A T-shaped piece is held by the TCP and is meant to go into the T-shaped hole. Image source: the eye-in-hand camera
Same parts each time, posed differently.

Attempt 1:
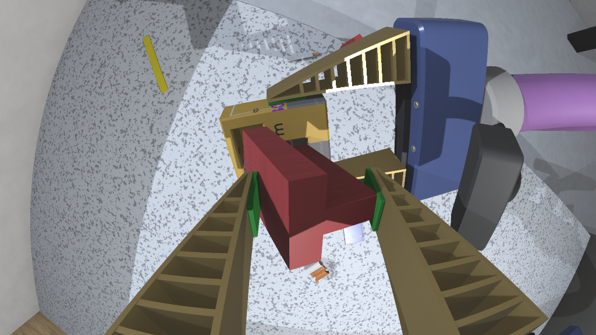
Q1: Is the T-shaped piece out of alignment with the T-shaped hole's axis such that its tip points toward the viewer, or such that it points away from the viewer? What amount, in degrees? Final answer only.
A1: away, 10 deg
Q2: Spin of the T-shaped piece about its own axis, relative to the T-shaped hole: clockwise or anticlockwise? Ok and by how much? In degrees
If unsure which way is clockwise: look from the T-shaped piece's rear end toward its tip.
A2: clockwise, 11 deg
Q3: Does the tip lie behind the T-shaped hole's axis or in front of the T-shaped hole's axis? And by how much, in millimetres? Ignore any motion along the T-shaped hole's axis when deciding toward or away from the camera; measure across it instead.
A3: in front, 4.1 mm
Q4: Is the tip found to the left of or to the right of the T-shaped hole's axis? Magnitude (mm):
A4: right, 1.4 mm
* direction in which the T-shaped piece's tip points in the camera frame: [-0.41, -0.38, 0.83]
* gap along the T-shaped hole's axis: 9.7 mm

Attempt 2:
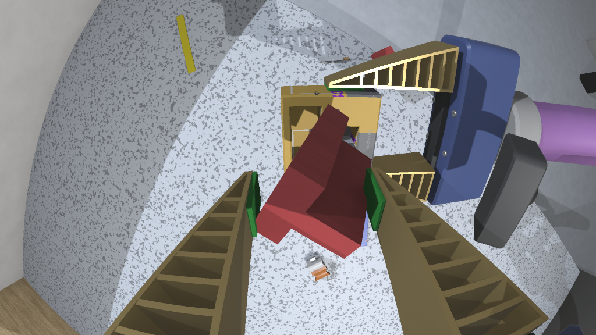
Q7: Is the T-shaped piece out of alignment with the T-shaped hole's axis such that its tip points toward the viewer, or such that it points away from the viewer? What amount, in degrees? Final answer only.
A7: away, 7 deg
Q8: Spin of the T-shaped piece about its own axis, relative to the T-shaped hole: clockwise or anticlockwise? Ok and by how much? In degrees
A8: clockwise, 29 deg
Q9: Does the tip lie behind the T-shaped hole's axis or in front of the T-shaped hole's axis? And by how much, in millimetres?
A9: in front, 1.2 mm
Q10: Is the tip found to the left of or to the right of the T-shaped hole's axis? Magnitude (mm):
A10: right, 6.6 mm
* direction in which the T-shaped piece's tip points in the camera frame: [0.29, -0.52, 0.80]
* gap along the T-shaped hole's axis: 18.5 mm
